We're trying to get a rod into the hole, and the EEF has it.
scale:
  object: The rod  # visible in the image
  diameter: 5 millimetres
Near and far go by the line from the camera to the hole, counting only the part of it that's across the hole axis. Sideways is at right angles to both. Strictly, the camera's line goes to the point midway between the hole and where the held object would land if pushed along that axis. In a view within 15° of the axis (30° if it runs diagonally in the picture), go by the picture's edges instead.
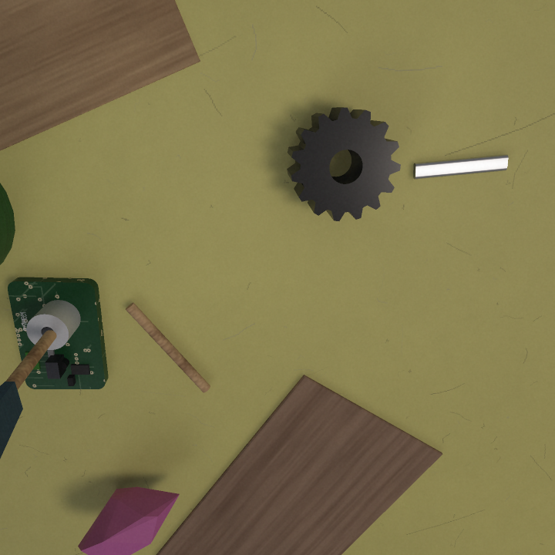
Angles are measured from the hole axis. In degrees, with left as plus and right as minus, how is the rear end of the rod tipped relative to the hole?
-2°
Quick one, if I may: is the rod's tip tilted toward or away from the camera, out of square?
Away
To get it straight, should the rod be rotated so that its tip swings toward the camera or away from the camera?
Toward the camera
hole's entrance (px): [47, 332]
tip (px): [50, 335]
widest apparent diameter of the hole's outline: 13 px
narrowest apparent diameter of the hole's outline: 11 px
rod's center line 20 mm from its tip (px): [31, 359]
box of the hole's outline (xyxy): [41, 326, 54, 337]
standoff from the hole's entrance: 2 mm
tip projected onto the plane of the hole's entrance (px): [52, 333]
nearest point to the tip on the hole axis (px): [45, 334]
